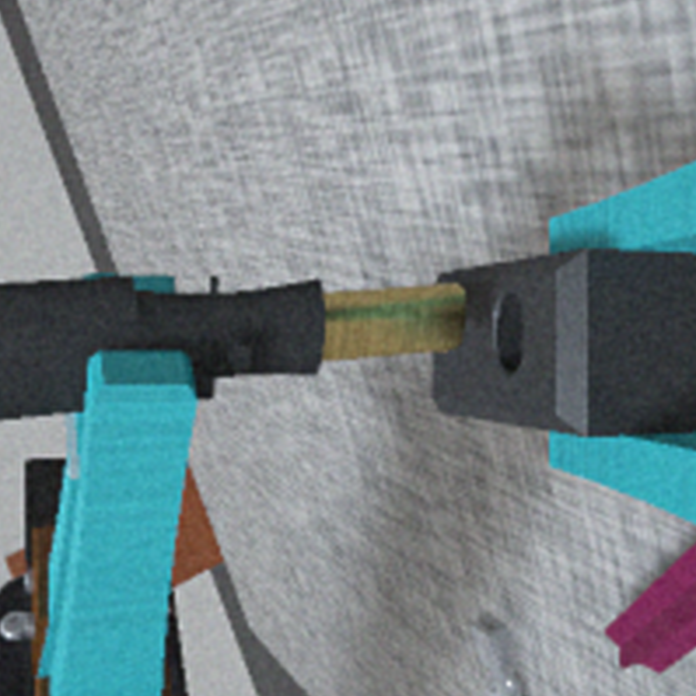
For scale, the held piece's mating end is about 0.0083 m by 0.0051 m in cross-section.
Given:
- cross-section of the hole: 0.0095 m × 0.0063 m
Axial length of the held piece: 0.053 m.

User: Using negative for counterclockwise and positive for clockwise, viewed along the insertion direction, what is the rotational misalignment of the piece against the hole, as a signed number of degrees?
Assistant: +28°
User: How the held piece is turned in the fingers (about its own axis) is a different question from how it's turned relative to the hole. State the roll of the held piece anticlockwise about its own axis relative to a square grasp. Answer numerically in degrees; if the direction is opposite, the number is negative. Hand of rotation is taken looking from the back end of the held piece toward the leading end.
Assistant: +15
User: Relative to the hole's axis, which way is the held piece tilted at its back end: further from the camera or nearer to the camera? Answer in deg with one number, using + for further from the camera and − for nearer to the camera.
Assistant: +1
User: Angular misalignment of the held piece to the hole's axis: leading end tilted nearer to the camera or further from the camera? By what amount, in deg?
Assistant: 1° nearer
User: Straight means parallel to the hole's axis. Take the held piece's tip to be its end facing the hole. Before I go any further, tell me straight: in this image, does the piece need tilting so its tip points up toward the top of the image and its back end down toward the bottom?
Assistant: No
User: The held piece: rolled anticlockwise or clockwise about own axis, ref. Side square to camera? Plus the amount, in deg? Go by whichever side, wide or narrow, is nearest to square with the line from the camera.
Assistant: 29° clockwise
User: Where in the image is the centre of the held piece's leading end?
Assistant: (456, 316)
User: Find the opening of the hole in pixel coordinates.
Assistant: (507, 333)
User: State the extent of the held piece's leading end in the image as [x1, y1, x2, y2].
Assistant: [445, 284, 467, 347]
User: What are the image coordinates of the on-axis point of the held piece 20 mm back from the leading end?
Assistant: (294, 329)
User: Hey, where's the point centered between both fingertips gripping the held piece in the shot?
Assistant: (138, 325)
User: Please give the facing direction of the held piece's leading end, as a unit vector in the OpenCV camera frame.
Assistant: [0.93, -0.08, 0.35]
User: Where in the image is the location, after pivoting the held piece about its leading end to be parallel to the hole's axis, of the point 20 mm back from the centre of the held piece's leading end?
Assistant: (295, 314)
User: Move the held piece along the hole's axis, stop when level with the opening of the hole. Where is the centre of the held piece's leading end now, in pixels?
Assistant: (498, 317)
